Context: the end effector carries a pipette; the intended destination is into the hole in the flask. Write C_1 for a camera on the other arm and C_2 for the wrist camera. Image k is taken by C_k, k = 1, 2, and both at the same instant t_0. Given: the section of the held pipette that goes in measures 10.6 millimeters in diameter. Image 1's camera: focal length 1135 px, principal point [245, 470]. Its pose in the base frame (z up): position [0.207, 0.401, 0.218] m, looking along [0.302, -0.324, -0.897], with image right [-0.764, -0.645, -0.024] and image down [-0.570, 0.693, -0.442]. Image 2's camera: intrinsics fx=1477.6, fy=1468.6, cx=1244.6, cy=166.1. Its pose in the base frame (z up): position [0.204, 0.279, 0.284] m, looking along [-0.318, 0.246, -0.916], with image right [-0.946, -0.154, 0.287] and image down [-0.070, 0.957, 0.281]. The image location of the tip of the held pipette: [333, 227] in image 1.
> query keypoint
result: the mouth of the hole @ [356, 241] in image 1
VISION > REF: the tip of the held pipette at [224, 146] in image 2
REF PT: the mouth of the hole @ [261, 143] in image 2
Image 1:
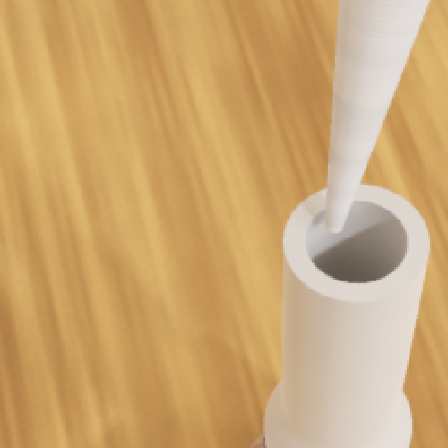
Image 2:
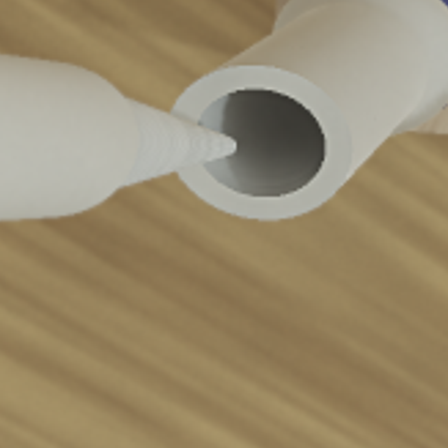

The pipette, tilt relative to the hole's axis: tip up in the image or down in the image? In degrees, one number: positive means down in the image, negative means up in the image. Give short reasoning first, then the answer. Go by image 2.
Tip at [224, 146]
30 mm back along its center line: [87, 140]
If it were straight, that would be at [105, 237]
The difference has a component of 95.8 px up in the image
At about 11.25 px/mm, that's 95.8 / 11.25 = 8.5 mm
Its back end leans asin(8.5 / 30) = 16° that way, so its tip points down in the image
Final answer: +16
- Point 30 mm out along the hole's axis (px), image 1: [376, 41]
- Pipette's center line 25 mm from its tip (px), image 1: [377, 27]
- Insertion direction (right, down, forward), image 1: [0.02, 0.44, 0.90]
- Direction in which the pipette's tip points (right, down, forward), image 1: [-0.12, 0.65, 0.75]
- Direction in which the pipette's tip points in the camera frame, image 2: [-0.27, 0.00, 0.96]
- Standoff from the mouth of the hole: 0.5 mm
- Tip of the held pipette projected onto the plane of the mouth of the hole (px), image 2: [226, 144]
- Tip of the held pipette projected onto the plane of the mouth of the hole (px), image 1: [333, 229]
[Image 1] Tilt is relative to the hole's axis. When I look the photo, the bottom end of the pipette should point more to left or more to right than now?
right
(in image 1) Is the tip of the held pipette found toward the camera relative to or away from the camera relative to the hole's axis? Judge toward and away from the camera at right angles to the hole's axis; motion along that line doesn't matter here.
Away
